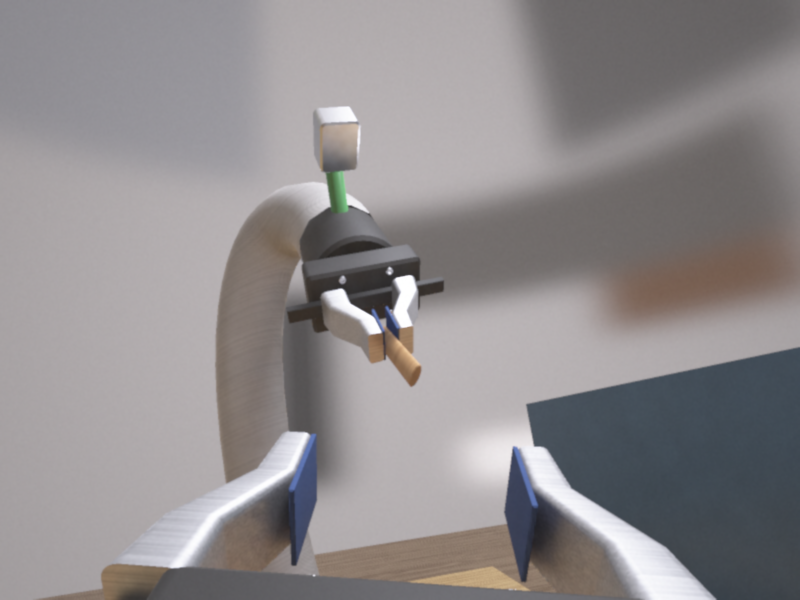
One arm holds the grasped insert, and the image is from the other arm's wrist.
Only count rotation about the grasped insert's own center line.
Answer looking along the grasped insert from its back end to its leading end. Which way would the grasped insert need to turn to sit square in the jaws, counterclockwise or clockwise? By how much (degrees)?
clockwise, 30.0°
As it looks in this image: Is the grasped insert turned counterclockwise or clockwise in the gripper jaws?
clockwise
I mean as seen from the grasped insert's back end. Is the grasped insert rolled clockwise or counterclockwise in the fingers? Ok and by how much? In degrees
counterclockwise, 30.0°
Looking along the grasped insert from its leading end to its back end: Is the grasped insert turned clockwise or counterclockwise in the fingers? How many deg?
clockwise, 30.0°
